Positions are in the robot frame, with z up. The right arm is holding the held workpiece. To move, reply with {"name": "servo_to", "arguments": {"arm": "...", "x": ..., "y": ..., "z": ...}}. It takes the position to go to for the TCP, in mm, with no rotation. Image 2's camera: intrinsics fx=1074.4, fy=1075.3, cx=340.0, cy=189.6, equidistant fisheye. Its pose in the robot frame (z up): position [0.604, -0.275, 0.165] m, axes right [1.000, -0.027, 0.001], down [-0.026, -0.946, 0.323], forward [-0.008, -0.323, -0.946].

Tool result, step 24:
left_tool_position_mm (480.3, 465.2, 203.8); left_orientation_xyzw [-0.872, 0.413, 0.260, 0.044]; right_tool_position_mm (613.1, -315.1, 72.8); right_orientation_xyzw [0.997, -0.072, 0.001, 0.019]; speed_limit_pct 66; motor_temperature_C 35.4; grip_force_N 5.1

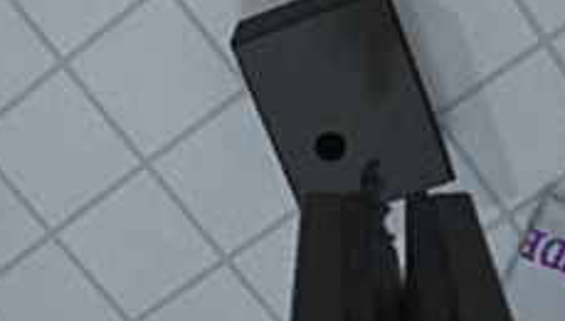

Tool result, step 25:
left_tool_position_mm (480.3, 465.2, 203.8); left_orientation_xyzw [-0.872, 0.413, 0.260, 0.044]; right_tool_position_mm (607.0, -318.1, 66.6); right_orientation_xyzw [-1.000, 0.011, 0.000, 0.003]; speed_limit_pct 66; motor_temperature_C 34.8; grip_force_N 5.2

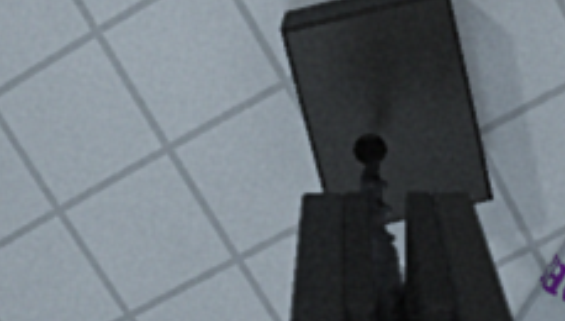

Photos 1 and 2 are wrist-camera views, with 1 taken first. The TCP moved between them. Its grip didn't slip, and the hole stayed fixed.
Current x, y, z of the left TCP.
(480.3, 465.2, 203.8)
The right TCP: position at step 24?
(613.1, -315.1, 72.8)
